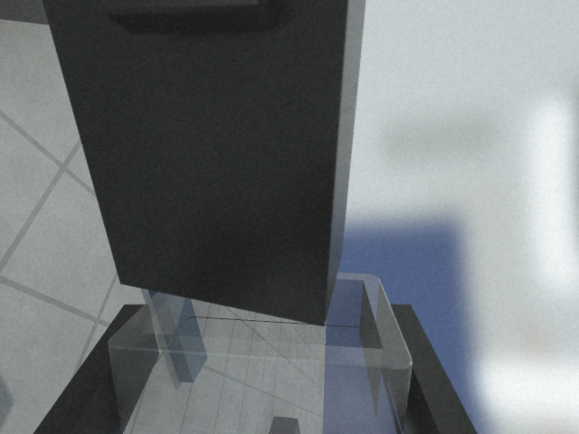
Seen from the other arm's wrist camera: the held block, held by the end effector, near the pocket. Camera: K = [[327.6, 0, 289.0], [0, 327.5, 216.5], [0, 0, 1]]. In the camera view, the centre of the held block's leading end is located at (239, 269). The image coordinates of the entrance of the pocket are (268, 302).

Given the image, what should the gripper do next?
Tilt the held block's rear end 11° further from the camera, pivoting on its leading end. Twist it 11° anticlockwise, as seen from its rear end. Move the held block 8.4 mm to the right and 2.9 mm further from the camera. Then slide it straight in.

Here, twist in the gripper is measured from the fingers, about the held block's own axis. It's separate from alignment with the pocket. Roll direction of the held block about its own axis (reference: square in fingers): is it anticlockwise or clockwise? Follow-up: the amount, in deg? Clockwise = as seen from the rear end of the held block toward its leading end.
10° clockwise

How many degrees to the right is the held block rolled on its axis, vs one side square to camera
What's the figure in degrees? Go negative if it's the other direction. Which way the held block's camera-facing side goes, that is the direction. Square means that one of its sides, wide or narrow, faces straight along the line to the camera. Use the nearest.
-26

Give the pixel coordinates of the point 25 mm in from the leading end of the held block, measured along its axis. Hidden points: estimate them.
(232, 185)

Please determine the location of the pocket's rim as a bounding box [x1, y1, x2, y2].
[138, 271, 383, 349]

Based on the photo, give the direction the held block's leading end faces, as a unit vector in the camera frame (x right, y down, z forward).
[-0.01, 0.90, 0.44]

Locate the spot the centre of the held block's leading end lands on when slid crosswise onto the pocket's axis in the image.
(268, 264)

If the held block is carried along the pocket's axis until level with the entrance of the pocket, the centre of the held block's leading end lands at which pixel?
(240, 308)
